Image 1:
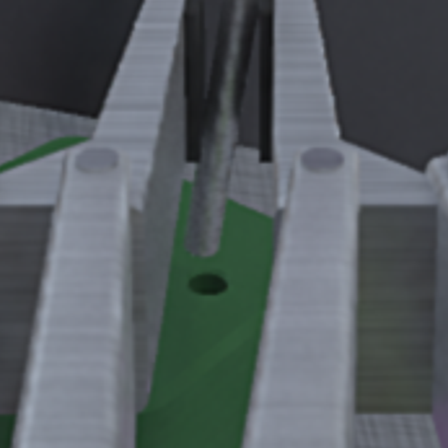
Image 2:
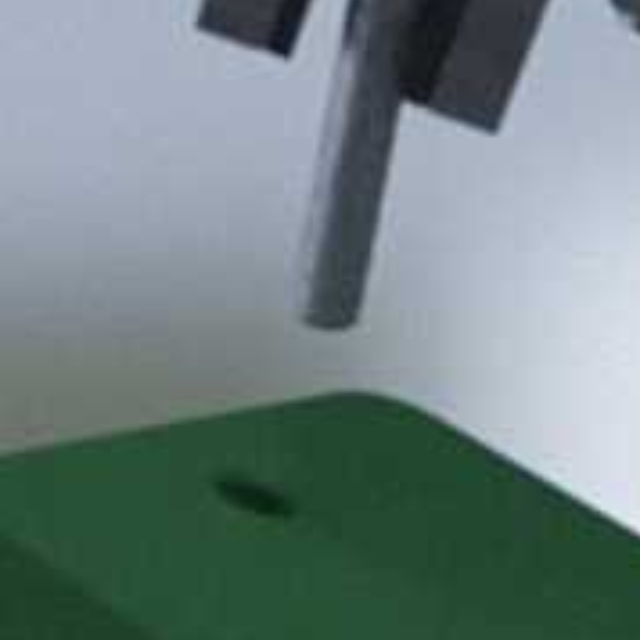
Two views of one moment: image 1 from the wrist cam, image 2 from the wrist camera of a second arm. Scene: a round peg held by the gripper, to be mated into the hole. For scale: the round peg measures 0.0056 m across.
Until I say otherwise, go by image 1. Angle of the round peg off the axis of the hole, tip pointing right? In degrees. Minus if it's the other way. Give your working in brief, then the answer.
Tip at (200, 249)
30 mm back along its center line: (229, 71)
If it were straight, that would be at (210, 70)
The difference has a component of 19.6 px right
At about 6.59 px/mm, that's 19.6 / 6.59 = 3.0 mm
Its rear end leans asin(3.0 / 30) = 6° that way, so its tip points left
=> -6
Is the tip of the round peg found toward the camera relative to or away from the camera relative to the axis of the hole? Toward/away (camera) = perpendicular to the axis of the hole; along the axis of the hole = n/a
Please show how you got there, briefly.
Image 1: tip at (200, 249), hole at (208, 281)
Image 2: tip at (322, 320), hole at (258, 493)
Let g be the gap along the axis, d the offset away from image 1's camera, and s the offset to the right in image 1
s ≈ -1.5 mm
In image 1 it looks 4.6 mm out along the axis: 0.84 g + 0.54 d = 4.6
In image 2 it looks 14.3 mm out along the axis: 0.93 g - 0.38 d - 0.03 s = 14.3
Solving: g = 11.5 mm, d = -9.4 mm
=> Toward
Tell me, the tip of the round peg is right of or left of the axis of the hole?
Left
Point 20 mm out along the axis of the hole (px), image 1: (214, 170)
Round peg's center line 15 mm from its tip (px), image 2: (357, 140)
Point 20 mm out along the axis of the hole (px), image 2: (331, 256)
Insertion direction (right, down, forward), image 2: [-0.22, 0.94, 0.26]
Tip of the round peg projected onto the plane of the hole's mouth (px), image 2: (282, 453)
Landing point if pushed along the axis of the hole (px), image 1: (196, 315)
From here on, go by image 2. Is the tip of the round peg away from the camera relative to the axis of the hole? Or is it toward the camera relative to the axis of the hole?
Away
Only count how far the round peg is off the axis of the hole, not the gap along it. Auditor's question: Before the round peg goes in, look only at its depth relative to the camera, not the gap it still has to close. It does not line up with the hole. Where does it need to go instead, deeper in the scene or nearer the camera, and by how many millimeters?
Nearer the camera, 9.5 mm
